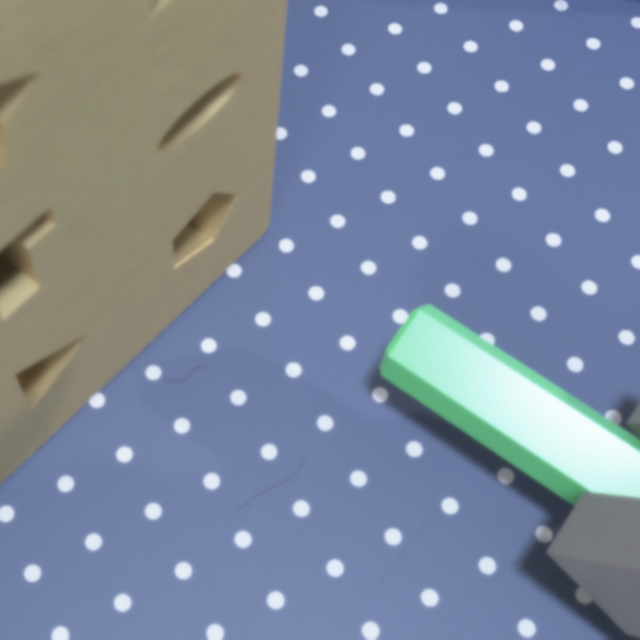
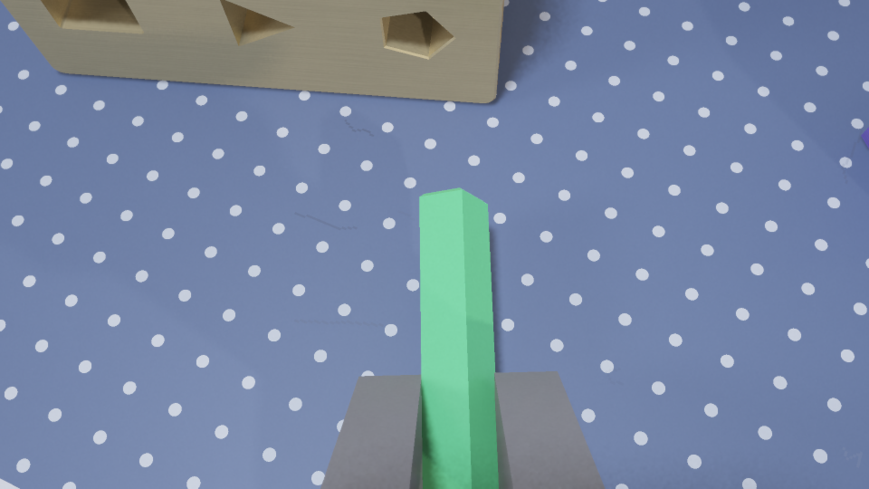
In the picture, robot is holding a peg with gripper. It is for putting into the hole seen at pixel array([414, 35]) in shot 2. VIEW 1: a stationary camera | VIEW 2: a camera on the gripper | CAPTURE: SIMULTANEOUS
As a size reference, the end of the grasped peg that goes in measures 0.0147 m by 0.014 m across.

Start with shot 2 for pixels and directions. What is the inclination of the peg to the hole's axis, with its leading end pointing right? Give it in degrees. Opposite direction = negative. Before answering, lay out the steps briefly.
Leading end at (450, 200)
50 mm back along its center line: (456, 444)
If it were straight, that would be at (424, 443)
The difference has a component of 32.0 px right
At about 5.37 px/mm, that's 32.0 / 5.37 = 6.0 mm
Its back end leans asin(6.0 / 50) = 7° that way, so its leading end points left
Answer: -7
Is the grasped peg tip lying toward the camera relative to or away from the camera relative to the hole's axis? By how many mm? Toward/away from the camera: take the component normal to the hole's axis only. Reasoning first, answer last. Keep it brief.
Shot 2: leading end at (450, 200), hole at (414, 35)
Shot 1: leading end at (399, 334), hole at (203, 227)
Let g be the gap along the axis, d the offset away from shot 2's camera, and s the offset to the right in shot 2
s ≈ 11.7 mm
In shot 2 it looks 32.2 mm out along the axis: 0.81 g + 0.59 d - 0.02 s = 32.2
In shot 1 it looks -7.5 mm across the axis (down is positive): 0.44 d - 0.9 s = -7.5
Solving: g = 35.0 mm, d = 6.9 mm
Answer: away, 6.9 mm
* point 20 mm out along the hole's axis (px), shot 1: (291, 301)
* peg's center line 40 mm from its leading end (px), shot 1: (613, 474)
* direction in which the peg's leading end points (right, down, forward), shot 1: [-0.79, -0.54, 0.29]
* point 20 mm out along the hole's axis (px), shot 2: (404, 114)
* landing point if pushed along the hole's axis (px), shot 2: (465, 60)
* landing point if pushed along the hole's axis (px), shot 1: (246, 209)
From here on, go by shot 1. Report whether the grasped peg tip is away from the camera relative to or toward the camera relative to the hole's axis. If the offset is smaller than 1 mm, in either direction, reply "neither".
away
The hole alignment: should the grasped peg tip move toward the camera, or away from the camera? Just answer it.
toward
